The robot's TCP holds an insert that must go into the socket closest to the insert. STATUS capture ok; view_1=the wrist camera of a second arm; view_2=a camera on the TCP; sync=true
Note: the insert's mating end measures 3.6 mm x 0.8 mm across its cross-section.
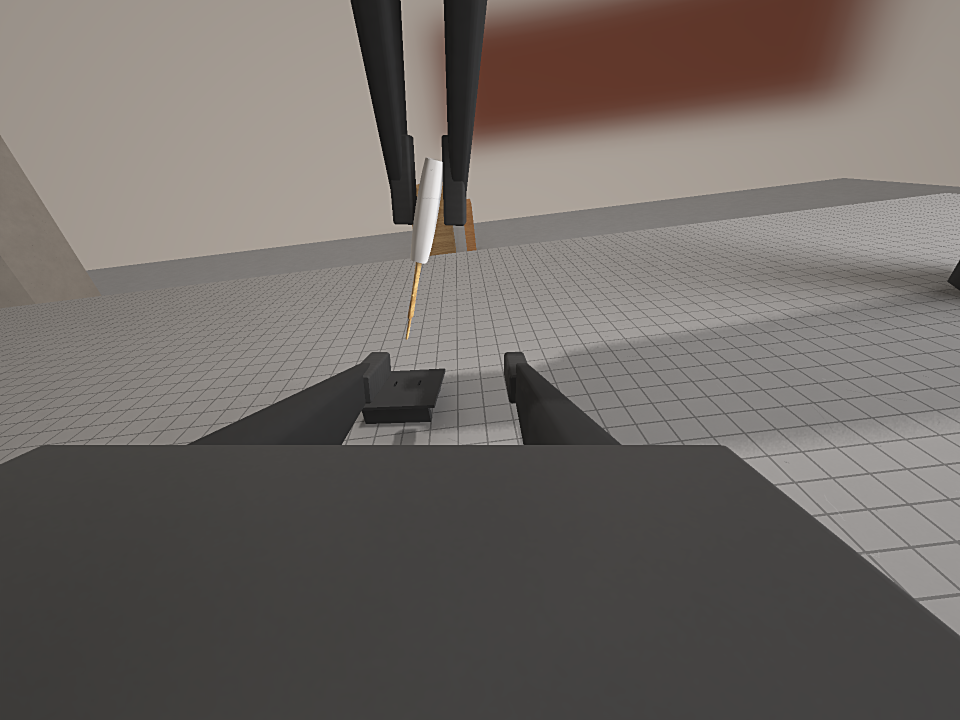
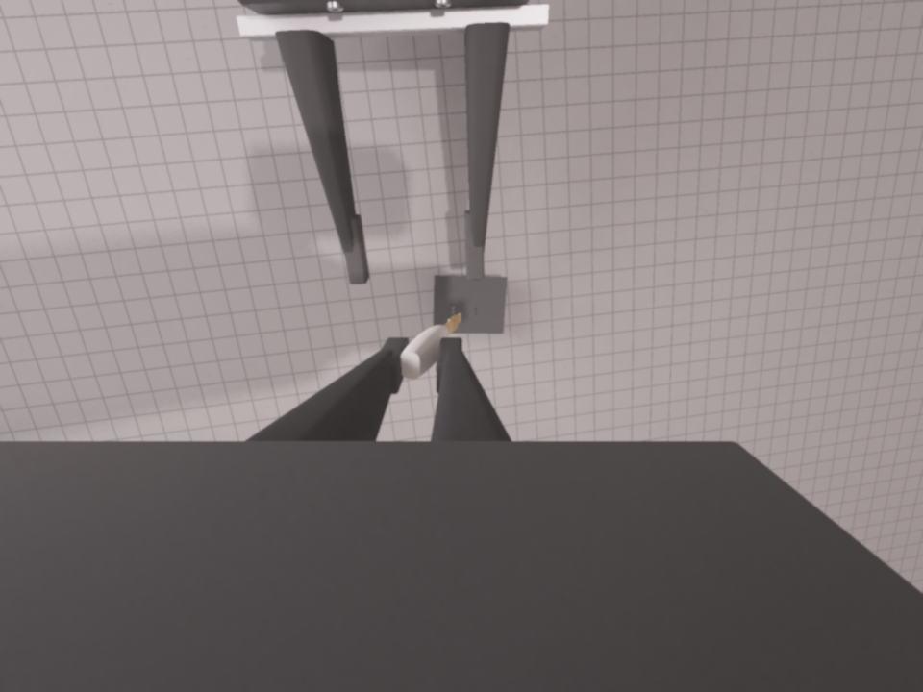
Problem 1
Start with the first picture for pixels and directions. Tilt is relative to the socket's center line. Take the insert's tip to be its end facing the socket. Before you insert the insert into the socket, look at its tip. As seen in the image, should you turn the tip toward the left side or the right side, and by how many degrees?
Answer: The right side, 19 degrees

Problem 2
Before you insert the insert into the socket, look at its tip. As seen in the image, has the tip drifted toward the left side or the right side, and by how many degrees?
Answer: The left side, 19 degrees

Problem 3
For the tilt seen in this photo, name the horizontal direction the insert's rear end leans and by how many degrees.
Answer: Right, 19°

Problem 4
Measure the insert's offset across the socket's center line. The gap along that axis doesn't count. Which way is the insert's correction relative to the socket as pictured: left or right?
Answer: Right

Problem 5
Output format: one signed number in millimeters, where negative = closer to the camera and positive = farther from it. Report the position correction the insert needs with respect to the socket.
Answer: 1.0

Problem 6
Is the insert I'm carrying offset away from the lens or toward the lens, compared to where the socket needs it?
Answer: It's offset toward the lens.

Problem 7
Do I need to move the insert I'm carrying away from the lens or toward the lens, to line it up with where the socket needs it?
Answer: I need to move it away from the lens.
